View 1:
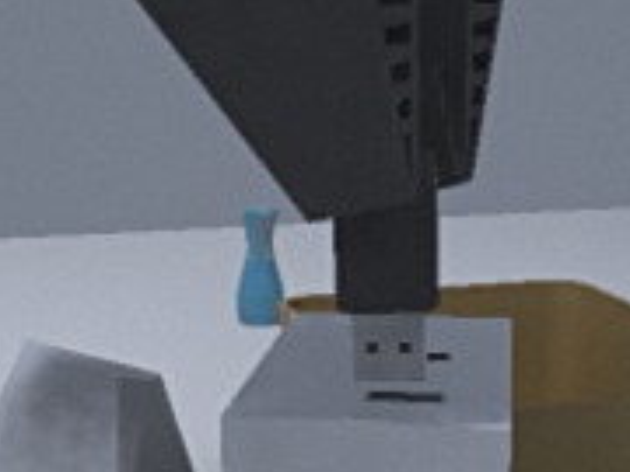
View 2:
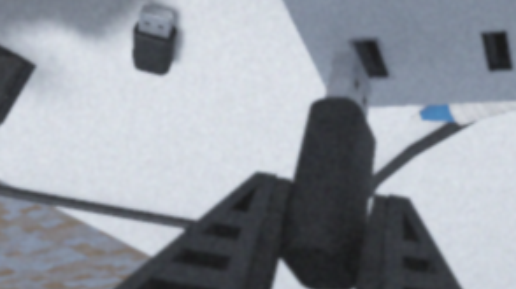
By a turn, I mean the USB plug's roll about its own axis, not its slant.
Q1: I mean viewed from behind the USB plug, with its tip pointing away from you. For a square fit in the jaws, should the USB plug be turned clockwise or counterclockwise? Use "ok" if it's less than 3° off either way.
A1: Clockwise
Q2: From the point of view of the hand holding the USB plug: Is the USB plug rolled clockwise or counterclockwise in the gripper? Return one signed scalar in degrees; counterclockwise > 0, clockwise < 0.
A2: 23.2
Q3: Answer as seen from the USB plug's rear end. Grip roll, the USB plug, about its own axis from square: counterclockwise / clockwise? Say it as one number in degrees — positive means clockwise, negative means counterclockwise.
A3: -23.2
